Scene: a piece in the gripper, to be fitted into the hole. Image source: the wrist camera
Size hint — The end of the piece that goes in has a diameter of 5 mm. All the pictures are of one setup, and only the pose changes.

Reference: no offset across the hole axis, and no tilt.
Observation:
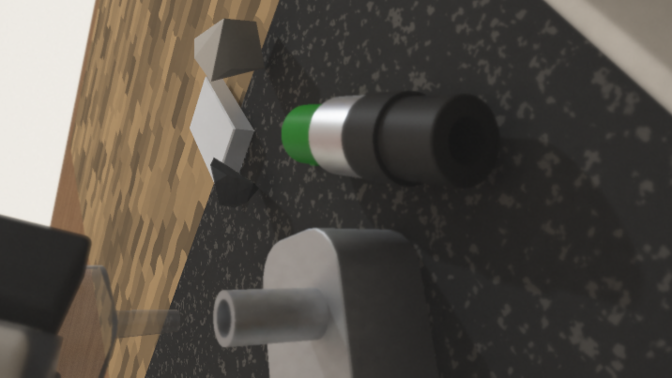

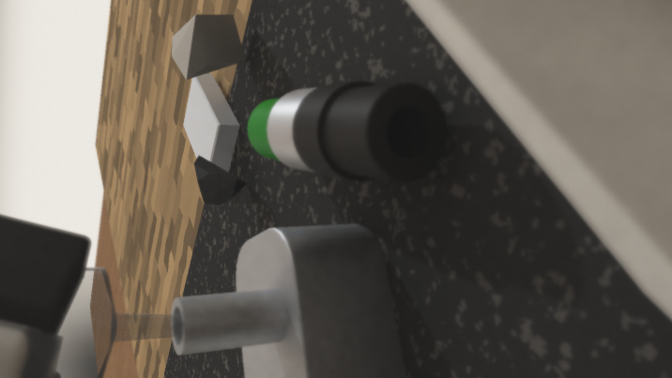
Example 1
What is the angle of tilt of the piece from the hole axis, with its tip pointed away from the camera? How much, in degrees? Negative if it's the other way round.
+5

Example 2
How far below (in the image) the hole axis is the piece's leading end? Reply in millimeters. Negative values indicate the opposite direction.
-0.1

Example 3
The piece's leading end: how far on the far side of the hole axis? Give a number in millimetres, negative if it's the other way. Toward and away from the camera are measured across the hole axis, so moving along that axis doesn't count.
-3.3

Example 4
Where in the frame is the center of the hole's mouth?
(177, 325)

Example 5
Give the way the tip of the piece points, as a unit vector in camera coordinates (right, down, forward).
[0.89, 0.14, 0.44]

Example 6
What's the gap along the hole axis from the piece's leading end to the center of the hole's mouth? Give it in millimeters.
1.0 mm

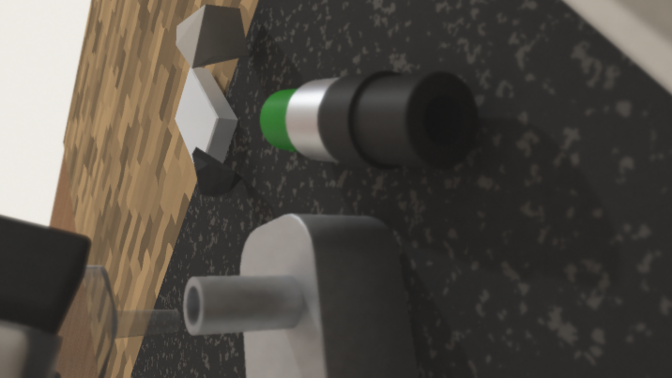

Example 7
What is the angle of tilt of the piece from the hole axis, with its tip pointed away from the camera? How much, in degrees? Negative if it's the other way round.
0

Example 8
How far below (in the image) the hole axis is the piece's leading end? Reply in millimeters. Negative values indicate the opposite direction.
+2.7

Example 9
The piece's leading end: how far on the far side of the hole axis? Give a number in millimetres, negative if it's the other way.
+2.2

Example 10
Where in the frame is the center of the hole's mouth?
(193, 305)

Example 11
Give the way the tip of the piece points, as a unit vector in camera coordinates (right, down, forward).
[0.88, 0.11, 0.45]

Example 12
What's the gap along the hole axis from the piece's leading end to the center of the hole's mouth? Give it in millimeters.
2.6 mm
